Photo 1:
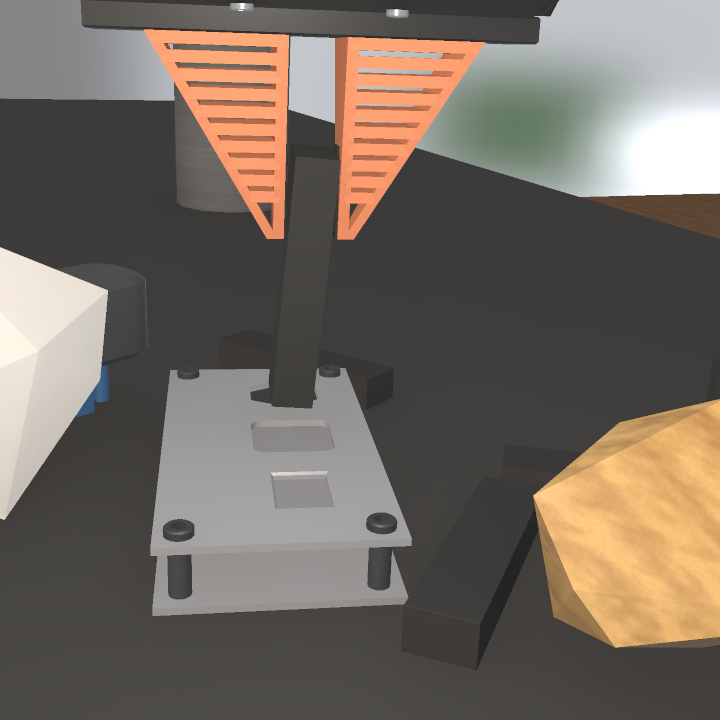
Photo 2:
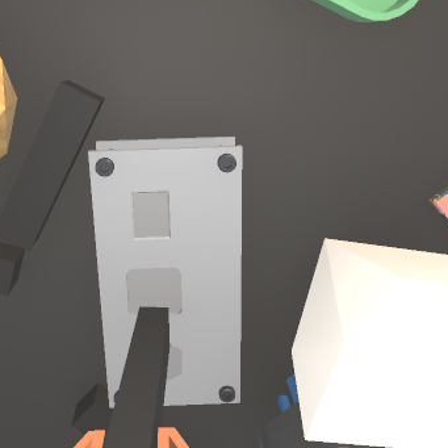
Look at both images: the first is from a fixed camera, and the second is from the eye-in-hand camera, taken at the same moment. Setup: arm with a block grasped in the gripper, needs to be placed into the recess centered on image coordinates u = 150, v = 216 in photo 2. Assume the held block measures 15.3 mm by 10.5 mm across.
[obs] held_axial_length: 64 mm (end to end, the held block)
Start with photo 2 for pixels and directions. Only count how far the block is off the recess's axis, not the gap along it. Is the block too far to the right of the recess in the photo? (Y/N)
Y
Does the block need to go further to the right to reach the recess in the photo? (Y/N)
N
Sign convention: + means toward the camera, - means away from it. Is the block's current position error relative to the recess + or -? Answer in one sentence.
The error is -.
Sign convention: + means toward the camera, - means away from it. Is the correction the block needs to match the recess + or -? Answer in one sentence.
The correction is +.
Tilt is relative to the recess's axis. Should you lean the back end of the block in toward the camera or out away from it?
away
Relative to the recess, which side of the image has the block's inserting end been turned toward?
Right
